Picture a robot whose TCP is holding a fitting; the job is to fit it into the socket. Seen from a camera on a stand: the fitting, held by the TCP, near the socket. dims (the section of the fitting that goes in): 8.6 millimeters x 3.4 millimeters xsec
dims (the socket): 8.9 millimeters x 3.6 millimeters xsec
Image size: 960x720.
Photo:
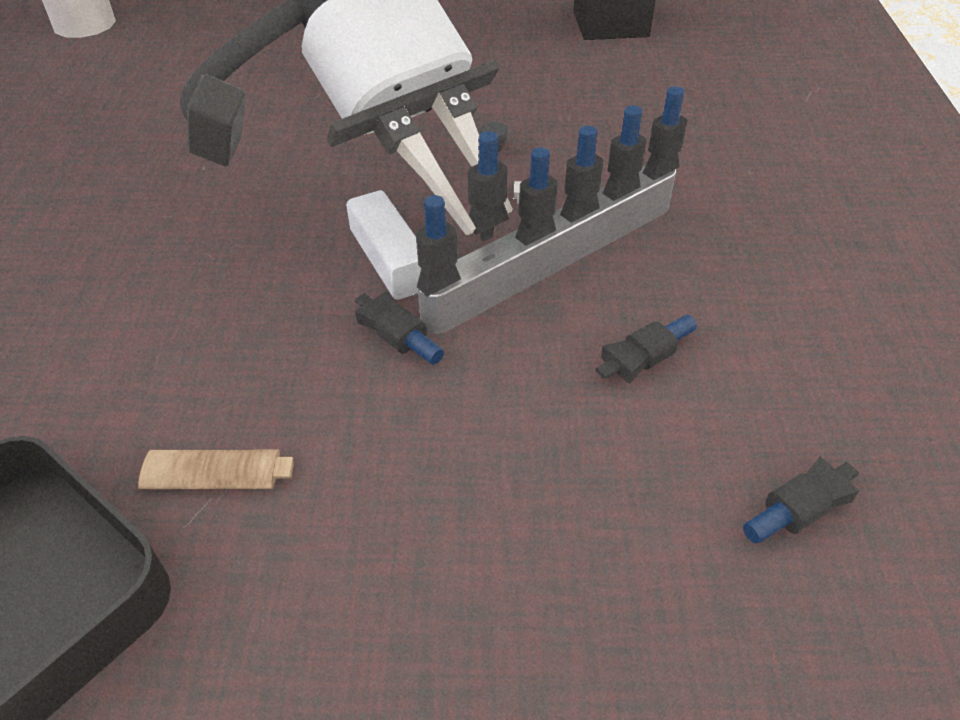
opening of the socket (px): x=488, y=257
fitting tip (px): x=487, y=238
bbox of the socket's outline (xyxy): [482, 254, 495, 261]
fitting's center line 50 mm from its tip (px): x=487, y=164
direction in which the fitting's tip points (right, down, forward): [0.00, 0.68, 0.73]
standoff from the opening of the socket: 4.0 mm
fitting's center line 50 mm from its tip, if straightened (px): x=487, y=164
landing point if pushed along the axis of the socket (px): x=487, y=243

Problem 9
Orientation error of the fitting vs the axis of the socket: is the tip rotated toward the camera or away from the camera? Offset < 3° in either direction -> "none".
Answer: none

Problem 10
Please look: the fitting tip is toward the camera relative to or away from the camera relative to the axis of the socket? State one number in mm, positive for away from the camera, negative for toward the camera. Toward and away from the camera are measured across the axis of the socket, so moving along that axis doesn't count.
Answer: 13.0

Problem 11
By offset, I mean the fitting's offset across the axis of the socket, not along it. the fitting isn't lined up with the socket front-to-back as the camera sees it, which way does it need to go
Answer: forward, toward the camera

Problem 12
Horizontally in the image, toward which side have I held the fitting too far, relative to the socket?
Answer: The left.

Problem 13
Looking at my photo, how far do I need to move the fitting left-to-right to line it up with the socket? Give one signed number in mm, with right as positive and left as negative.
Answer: +1.0 mm

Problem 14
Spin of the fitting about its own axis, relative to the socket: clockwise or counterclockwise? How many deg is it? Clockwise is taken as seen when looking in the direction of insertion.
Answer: 0°

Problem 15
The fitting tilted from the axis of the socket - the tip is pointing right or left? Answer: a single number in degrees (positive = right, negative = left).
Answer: 0
